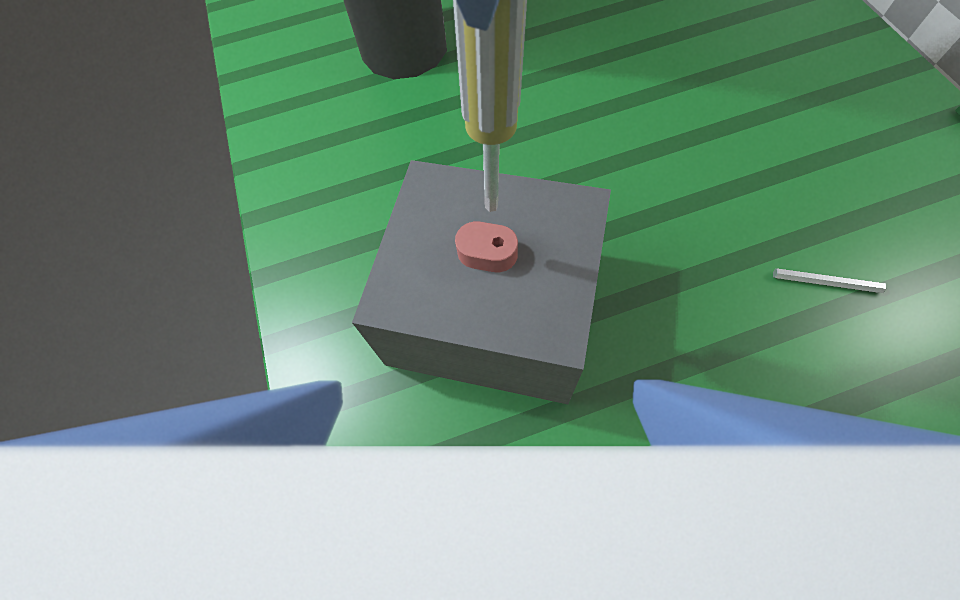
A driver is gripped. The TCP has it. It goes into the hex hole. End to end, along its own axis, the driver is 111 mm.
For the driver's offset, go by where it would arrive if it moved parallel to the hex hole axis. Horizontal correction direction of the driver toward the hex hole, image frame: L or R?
R
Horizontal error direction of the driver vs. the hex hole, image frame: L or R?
L
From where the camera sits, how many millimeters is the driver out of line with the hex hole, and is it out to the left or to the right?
2 mm, to the left
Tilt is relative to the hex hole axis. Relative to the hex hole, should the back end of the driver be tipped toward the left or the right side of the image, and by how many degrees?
Toward the left side, 2 degrees
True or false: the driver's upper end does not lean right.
false
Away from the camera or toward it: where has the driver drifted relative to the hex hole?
Away from it
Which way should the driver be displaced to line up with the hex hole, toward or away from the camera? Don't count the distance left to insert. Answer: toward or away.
toward
